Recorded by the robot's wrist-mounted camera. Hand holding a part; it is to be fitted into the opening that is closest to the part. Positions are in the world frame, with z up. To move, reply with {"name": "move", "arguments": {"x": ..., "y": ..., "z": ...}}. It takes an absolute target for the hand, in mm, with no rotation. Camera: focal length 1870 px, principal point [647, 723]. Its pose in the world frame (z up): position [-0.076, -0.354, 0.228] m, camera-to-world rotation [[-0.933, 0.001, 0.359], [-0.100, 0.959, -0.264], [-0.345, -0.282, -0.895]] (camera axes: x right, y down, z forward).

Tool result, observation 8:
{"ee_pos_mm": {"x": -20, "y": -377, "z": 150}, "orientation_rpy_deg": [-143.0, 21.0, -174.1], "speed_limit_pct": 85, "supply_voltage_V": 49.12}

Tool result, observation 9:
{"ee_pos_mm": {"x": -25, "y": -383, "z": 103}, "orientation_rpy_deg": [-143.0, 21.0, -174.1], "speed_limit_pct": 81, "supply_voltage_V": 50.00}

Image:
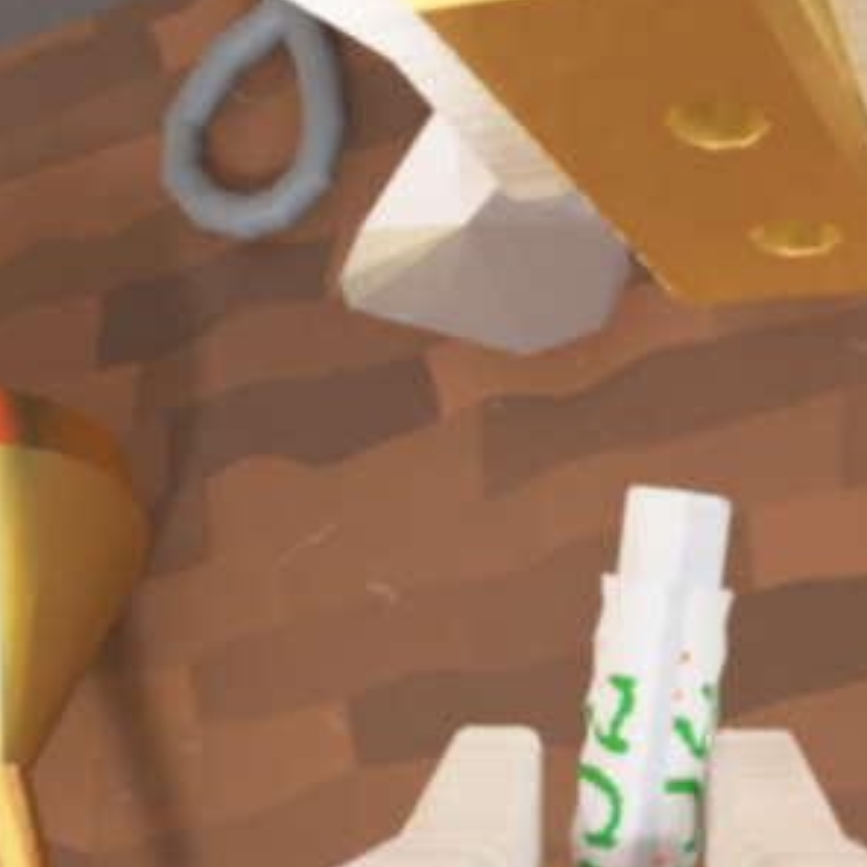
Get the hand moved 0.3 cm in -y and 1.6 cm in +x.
{"name": "move", "arguments": {"x": -9, "y": -386, "z": 103}}
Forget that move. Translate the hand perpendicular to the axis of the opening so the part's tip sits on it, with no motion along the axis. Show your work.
Now at {"x": -25, "y": -383, "z": 103}
Move by {"x": 0, "y": -1, "z": -4}
x: -25 + 0 = -25
y: -383 - 1 = -384
z: 103 - 4 = 99
Final answer: {"name": "move", "arguments": {"x": -25, "y": -384, "z": 99}}
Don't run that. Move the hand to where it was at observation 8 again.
{"name": "move", "arguments": {"x": -20, "y": -377, "z": 150}}
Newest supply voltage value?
50.00 V
